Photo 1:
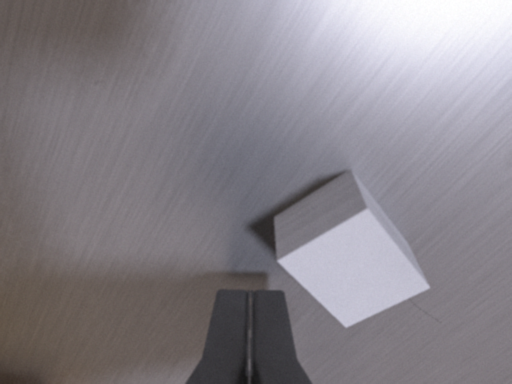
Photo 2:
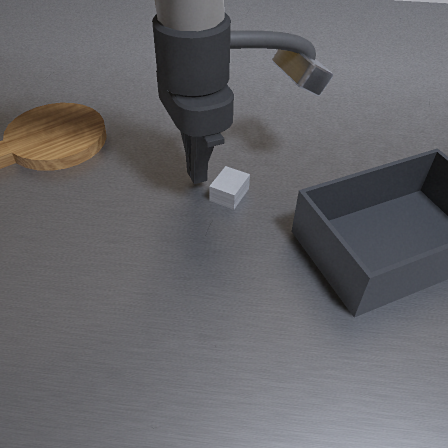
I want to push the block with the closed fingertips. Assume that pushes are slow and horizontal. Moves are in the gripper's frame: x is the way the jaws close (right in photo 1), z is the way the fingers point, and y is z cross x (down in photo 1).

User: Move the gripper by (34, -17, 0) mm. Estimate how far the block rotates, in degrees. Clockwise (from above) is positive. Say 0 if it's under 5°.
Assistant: -50

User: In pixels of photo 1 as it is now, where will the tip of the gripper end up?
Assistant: (364, 269)

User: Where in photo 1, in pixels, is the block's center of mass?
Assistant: (348, 250)
